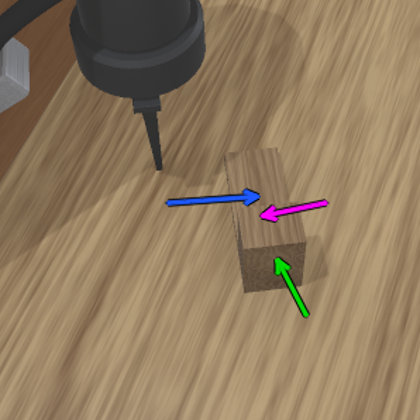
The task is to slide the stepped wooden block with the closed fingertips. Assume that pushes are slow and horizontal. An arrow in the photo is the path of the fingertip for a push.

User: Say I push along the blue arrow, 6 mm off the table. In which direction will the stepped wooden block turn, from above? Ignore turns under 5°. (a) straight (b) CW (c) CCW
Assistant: b
